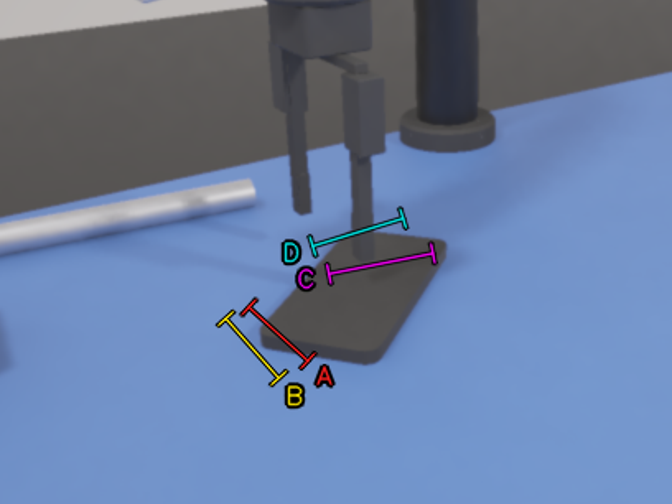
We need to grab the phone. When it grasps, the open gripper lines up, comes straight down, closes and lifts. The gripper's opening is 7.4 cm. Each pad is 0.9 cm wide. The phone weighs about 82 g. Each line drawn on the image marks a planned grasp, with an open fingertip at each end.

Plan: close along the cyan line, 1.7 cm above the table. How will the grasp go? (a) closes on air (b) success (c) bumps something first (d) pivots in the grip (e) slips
a
